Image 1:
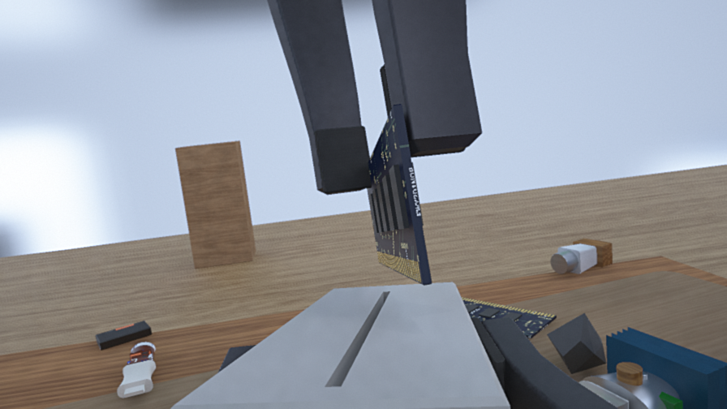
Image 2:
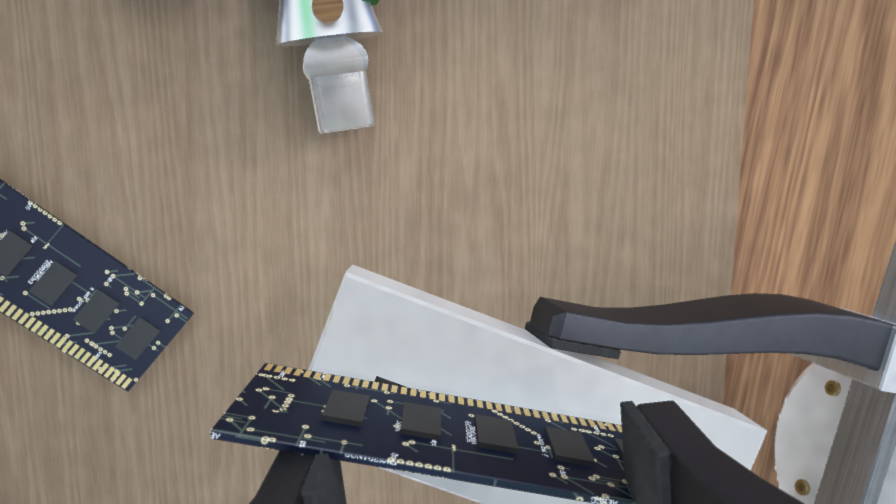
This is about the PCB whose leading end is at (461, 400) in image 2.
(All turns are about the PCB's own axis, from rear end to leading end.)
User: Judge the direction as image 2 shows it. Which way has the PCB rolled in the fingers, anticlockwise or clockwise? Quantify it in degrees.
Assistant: 17.0° clockwise

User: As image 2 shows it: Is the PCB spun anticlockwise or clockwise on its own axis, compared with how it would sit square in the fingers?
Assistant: Clockwise
